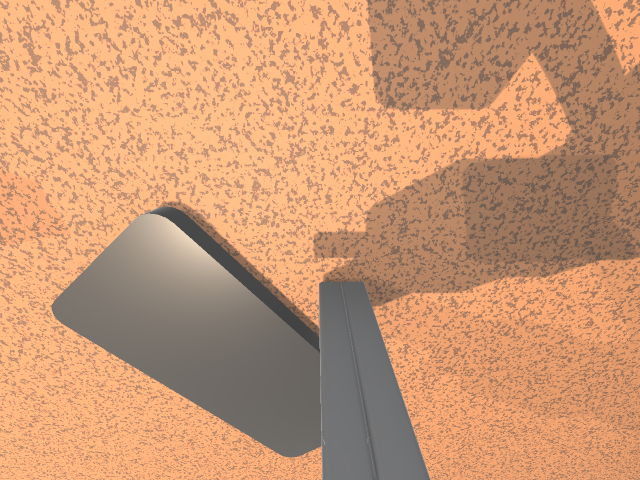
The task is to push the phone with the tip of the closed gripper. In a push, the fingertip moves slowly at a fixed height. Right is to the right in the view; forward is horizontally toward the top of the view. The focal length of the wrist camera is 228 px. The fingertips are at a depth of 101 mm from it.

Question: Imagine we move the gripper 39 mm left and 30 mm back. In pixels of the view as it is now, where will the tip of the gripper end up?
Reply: [259, 352]

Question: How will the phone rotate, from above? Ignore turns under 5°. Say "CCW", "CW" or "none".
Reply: none
